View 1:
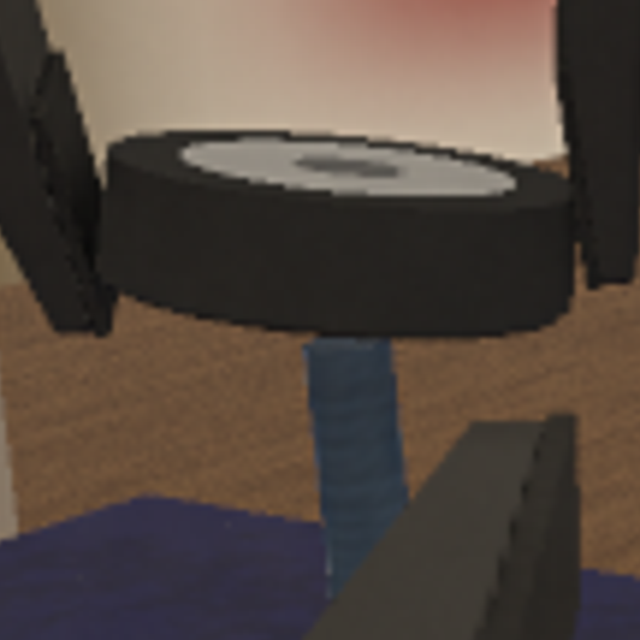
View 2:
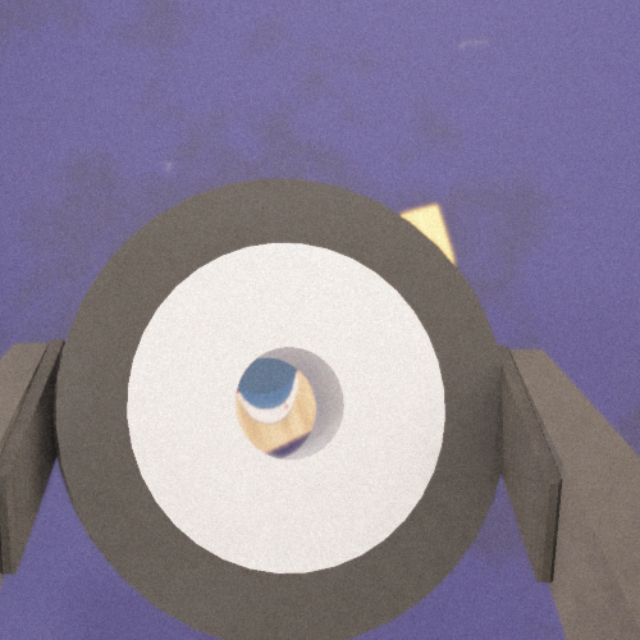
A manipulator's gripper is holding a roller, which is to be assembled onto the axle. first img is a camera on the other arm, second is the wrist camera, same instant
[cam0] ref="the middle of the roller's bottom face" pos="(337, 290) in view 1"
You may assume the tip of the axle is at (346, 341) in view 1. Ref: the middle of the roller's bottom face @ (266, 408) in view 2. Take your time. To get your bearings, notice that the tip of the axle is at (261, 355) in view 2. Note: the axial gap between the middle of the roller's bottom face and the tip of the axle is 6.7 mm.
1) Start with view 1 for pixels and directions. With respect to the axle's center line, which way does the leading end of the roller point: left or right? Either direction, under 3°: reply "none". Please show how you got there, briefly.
Leading end at (337, 290)
10 mm back along its center line: (346, 195)
If it were straight, that would be at (326, 195)
The difference has a component of 19.9 px right
At about 9.88 px/mm, that's 19.9 / 9.88 = 2.0 mm
Its upper end leans asin(2.0 / 10) = 12° that way, so its leading end points left
=> left
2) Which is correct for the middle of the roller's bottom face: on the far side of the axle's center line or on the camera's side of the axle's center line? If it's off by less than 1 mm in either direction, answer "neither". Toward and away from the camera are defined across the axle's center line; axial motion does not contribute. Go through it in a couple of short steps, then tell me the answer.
Leading end at (337, 290), axle at (346, 341)
Gap along the axis ≈ 6.7 mm
Pushed straight on, it lands at (344, 353)
Its miss has a component of 12.3 px towards the camera
Scale that way ≈ 1.86 px/mm
Offset = 12.3 / 1.86 = 6.6 mm
=> camera's side
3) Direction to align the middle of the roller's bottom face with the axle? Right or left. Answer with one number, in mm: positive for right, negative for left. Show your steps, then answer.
Leading end at (337, 290), axle at (346, 341)
Gap along the axis ≈ 6.7 mm
Pushed straight on, it lands at (344, 353)
Its miss has a component of 4.0 px left
Scale that way ≈ 9.71 px/mm
Offset = 4.0 / 9.71 = 0.4 mm
=> 0.4
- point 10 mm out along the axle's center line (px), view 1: (336, 248)
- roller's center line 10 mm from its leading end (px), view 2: (284, 404)
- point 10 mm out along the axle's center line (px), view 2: (260, 348)
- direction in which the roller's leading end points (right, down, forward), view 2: [-0.19, 0.23, 0.95]
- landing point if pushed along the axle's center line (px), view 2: (266, 410)
